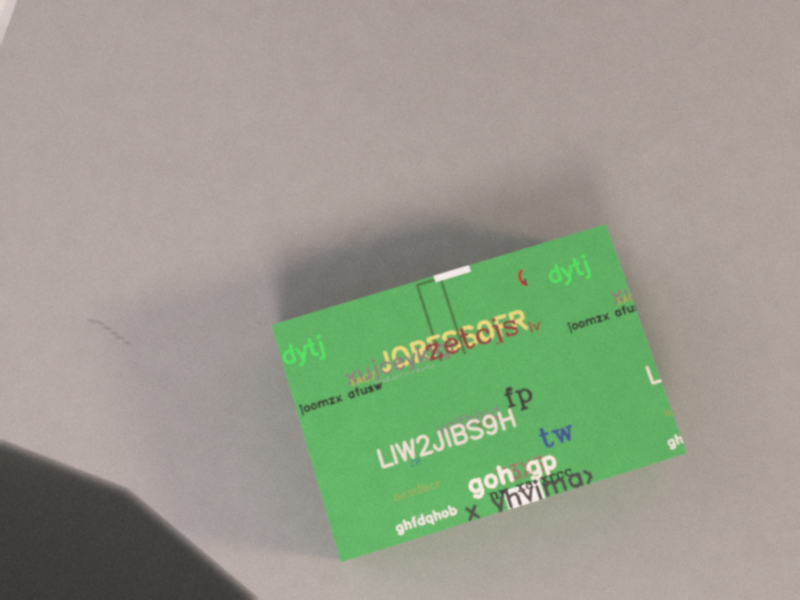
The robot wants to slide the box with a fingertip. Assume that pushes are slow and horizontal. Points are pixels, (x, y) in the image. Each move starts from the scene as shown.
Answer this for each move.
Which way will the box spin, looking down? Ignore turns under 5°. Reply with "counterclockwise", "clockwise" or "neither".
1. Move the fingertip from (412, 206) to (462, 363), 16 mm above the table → neither
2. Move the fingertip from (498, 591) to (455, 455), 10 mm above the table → clockwise
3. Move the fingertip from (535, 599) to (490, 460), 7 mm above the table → neither
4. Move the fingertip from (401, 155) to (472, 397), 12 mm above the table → neither
